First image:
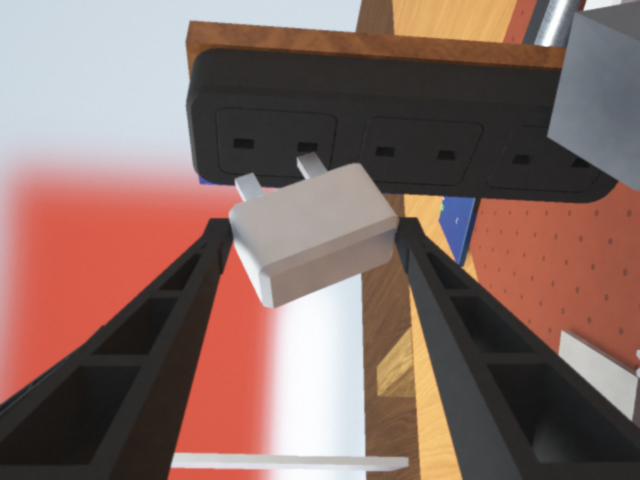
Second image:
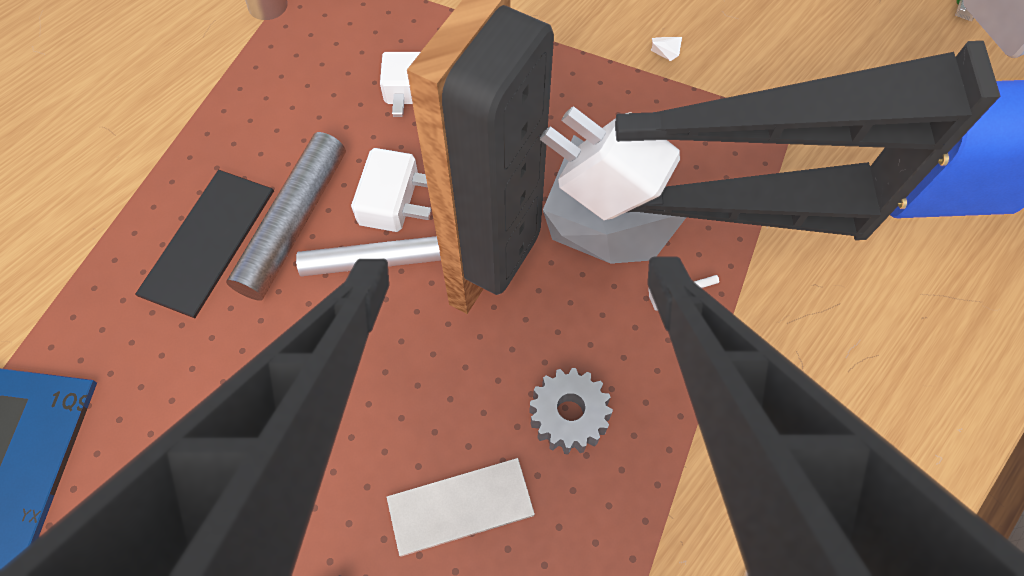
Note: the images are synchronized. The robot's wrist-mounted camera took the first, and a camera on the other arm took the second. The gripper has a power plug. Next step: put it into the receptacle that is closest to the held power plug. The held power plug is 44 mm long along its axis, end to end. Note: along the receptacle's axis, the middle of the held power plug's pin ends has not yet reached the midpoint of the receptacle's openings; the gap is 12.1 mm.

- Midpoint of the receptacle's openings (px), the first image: x=275, y=145
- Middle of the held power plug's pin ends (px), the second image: x=555, y=123

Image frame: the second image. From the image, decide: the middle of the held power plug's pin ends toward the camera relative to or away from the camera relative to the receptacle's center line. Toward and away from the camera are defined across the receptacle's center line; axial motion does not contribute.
Away

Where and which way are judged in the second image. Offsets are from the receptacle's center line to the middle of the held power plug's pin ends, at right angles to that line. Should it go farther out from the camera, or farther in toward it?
Farther in toward the camera, 1 mm.
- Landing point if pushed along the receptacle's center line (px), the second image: x=526, y=110
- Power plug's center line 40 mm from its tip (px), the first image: x=328, y=258

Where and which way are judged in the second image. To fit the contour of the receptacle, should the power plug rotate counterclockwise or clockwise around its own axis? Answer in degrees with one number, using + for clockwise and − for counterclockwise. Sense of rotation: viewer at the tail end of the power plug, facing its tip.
5
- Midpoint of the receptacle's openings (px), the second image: x=524, y=113
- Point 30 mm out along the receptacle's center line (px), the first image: x=272, y=213
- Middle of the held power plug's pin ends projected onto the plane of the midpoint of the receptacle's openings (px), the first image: x=276, y=142
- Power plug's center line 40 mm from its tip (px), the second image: x=636, y=184

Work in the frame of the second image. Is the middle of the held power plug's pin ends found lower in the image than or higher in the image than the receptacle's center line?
Higher

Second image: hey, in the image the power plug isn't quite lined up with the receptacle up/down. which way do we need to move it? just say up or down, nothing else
down

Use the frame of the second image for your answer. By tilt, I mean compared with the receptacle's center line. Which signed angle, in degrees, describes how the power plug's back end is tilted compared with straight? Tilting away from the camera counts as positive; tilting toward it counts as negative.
+22°
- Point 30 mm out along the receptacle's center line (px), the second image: x=595, y=145
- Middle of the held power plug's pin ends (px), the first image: x=275, y=168

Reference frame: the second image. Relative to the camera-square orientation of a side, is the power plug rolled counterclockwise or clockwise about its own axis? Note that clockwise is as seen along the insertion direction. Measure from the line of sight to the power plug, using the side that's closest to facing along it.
Clockwise

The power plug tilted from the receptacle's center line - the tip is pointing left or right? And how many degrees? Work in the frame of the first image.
Left, 25 degrees

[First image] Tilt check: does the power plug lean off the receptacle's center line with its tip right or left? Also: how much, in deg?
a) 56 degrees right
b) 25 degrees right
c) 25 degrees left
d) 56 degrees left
c
